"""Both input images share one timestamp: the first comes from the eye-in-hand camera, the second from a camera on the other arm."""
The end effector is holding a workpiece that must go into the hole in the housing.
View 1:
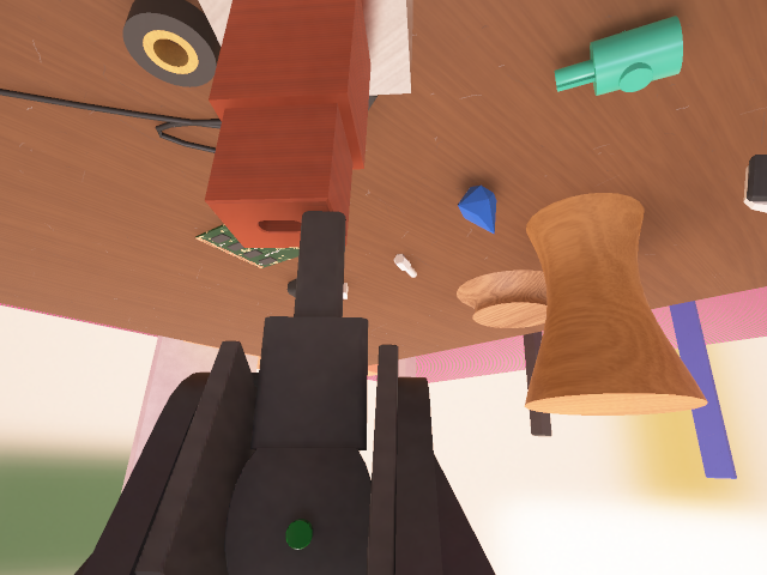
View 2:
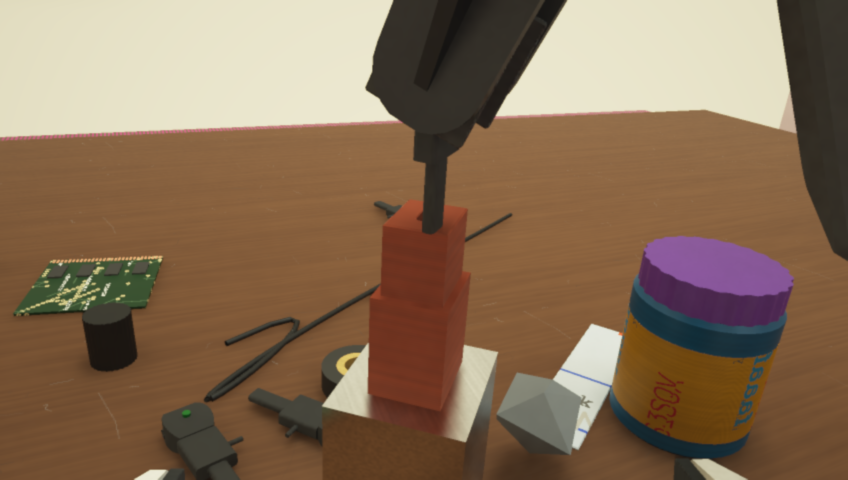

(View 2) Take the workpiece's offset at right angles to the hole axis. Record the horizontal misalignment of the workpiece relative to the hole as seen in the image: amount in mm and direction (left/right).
1 mm right

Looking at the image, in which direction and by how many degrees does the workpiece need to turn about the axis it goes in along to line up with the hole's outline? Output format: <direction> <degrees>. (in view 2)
counterclockwise 8

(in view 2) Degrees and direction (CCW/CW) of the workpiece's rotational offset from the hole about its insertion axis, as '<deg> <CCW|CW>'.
8 CW

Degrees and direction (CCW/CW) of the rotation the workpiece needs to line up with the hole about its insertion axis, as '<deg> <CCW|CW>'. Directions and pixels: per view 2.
8 CCW

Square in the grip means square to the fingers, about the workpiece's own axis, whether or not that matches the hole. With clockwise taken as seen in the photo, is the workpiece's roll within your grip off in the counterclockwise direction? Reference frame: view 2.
No

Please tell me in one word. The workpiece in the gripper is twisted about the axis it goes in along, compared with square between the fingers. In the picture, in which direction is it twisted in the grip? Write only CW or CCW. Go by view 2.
CW

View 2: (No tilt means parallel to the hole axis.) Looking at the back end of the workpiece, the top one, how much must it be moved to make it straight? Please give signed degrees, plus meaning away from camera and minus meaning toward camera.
+2°

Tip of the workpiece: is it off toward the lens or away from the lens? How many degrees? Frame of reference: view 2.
Away from the lens, 2°

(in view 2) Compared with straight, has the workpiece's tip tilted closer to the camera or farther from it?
Farther from the camera.

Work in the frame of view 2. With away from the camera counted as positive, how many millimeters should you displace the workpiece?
9 mm
